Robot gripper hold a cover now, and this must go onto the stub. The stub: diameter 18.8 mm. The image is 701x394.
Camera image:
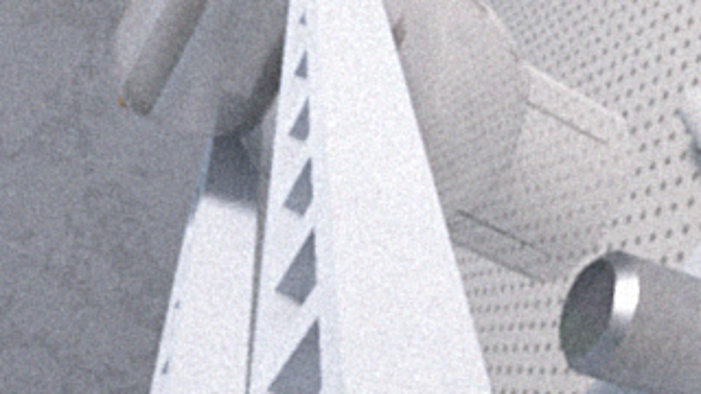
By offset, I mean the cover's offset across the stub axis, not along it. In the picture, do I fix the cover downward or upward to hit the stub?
Fix it downward in the picture.
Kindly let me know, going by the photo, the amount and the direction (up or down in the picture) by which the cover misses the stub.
Up, 14.7 mm
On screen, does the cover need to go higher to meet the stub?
No
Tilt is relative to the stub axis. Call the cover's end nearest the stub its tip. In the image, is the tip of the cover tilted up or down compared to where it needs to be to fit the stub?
down
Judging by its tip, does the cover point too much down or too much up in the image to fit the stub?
down
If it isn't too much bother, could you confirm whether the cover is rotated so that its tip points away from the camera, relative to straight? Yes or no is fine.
Yes
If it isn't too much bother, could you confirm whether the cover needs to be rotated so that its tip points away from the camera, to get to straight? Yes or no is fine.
No
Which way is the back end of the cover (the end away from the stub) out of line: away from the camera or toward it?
Toward it
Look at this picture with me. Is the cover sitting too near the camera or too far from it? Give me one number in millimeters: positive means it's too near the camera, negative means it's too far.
-9.7 mm
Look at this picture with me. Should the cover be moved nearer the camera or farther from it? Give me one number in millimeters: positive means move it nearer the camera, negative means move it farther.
+9.7 mm
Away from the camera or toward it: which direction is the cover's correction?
Toward the camera.
